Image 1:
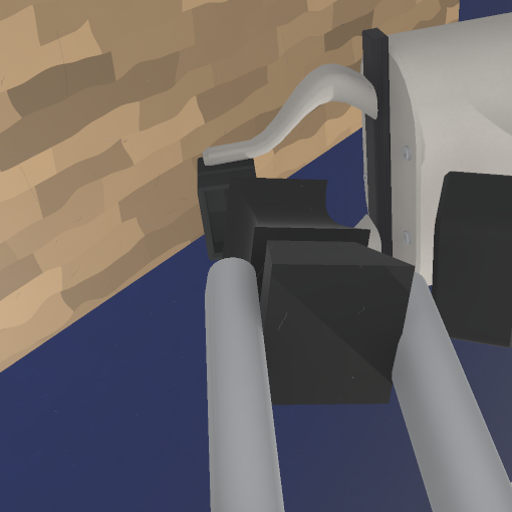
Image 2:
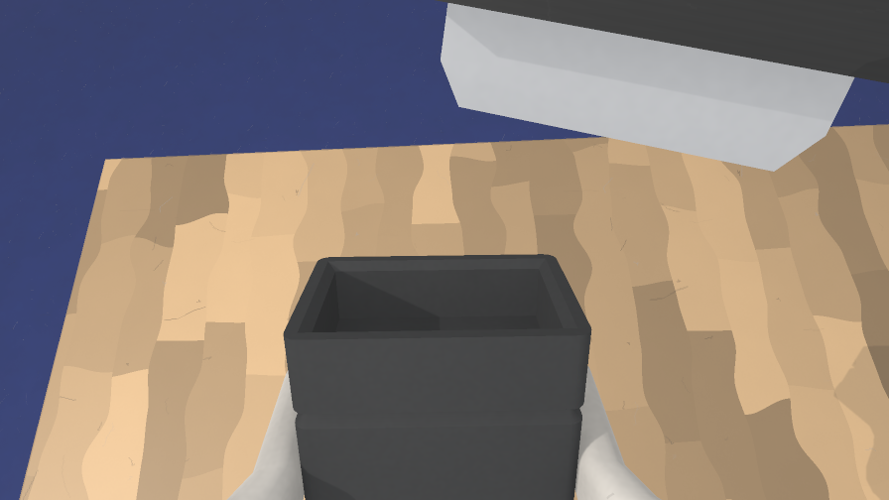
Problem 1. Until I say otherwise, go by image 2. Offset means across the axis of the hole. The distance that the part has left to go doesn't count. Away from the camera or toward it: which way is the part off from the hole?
toward
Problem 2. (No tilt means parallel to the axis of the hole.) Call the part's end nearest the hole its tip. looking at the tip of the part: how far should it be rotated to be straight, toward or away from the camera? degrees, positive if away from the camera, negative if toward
-7°
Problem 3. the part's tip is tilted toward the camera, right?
no
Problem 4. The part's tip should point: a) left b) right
b
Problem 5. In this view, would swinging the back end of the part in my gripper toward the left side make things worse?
No
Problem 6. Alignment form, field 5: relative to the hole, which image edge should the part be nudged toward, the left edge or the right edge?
Left edge
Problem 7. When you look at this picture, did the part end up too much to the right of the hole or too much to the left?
right
